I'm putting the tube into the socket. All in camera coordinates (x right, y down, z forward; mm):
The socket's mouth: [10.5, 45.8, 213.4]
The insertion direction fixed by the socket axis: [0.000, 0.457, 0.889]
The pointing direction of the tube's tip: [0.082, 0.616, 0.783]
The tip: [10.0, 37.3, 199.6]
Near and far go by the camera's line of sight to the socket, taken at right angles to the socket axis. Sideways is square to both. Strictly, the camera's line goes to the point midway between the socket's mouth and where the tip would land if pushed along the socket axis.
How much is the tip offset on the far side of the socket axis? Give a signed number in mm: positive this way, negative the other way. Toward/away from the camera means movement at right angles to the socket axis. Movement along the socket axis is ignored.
1
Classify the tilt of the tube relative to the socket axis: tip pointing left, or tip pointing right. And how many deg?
7° right
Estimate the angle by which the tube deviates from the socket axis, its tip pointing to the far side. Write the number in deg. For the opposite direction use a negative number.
-10
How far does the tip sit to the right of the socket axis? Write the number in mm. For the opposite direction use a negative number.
-1
